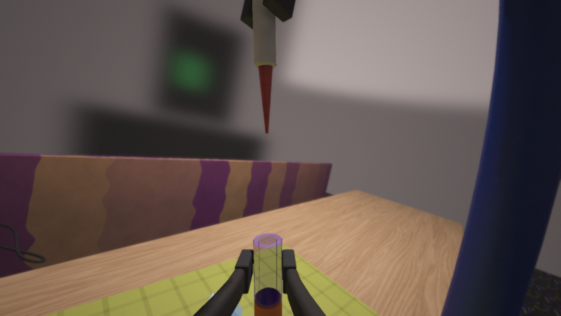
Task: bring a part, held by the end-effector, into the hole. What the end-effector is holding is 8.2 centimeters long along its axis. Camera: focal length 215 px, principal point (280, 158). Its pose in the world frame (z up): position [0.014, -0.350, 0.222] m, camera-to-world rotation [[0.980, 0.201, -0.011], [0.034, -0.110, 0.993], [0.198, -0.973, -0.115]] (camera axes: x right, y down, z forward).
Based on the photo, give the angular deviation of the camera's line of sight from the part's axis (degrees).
88°
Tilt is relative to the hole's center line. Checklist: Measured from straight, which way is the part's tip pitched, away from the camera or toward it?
The tip is pitched 2° away from the camera.
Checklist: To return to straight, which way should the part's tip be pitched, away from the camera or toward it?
The tip should be pitched 2° toward the camera.
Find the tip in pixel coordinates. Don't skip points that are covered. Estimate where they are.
(266, 133)
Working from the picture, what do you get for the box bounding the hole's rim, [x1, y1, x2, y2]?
[258, 235, 276, 244]
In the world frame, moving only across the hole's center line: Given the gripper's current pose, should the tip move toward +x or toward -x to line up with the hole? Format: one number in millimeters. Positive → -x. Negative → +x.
+0.1
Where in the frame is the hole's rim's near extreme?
(267, 244)
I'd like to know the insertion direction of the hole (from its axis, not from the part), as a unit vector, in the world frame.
[0.20, 0.01, -0.98]
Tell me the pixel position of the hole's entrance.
(267, 240)
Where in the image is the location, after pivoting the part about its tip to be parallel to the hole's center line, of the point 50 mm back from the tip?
(266, 41)
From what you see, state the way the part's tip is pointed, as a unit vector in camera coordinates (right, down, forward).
[0.01, 0.99, 0.15]
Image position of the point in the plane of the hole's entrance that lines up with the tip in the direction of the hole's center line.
(267, 241)
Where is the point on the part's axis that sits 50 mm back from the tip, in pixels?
(265, 40)
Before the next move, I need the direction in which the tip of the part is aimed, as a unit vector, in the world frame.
[0.21, 0.04, -0.98]
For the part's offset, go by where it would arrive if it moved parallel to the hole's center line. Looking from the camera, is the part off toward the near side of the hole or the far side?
Near side
